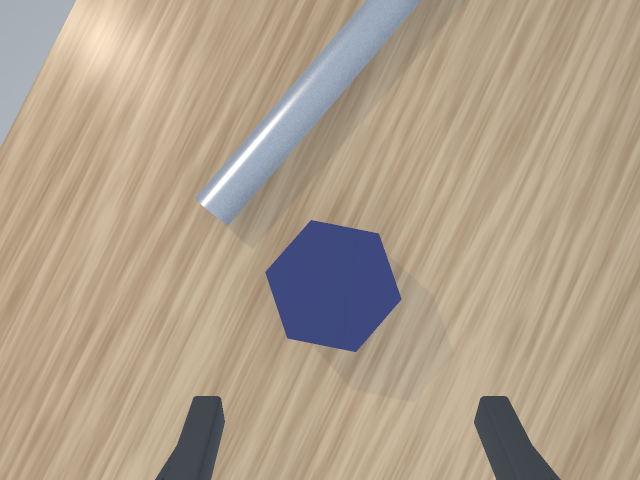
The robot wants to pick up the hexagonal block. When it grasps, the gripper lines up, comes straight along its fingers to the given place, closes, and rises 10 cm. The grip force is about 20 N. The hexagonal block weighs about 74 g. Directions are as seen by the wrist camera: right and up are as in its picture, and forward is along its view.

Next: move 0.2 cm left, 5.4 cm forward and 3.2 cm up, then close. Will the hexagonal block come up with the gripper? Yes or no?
Yes
